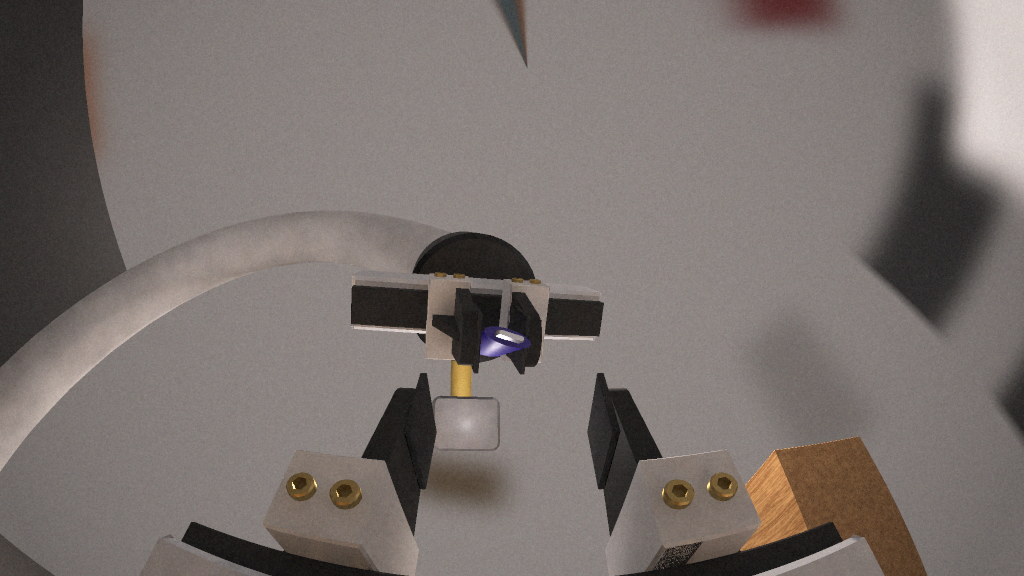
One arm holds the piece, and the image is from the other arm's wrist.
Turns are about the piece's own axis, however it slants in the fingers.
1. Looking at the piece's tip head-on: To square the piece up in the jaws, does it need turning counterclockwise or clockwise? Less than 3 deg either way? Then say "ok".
counterclockwise

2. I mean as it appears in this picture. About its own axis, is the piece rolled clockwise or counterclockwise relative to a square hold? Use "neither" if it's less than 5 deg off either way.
clockwise
